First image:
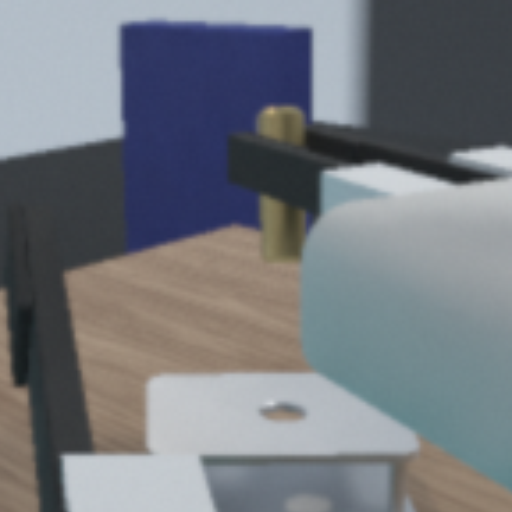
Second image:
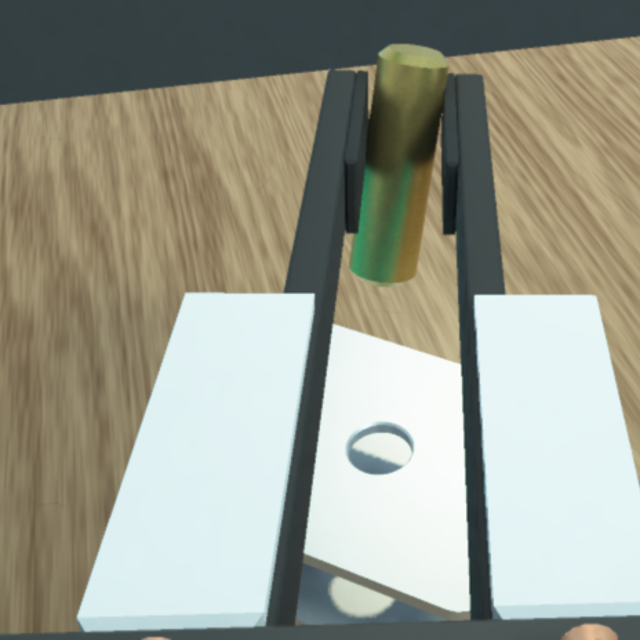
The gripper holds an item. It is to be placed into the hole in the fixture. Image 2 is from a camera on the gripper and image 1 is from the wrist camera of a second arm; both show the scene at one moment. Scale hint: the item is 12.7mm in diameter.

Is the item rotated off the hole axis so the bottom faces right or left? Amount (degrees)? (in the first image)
Right, 1°
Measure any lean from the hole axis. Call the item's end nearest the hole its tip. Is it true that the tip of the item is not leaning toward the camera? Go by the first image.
No
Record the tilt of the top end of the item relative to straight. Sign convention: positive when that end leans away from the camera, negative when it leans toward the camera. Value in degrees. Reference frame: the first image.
16°
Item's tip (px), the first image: [284, 263]
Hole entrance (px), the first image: [283, 411]
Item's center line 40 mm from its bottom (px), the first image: [281, 121]
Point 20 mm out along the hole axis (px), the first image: [283, 347]
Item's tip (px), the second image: [381, 276]
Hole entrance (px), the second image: [380, 447]
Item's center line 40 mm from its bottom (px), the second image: [412, 69]
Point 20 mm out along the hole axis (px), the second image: [380, 376]
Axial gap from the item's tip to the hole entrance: 45.3 mm
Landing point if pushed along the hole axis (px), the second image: [380, 447]
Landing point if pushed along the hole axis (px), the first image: [283, 411]
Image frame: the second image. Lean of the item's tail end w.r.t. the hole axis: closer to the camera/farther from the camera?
Farther
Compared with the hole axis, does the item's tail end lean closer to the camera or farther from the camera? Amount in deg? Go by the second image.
Farther, 14°
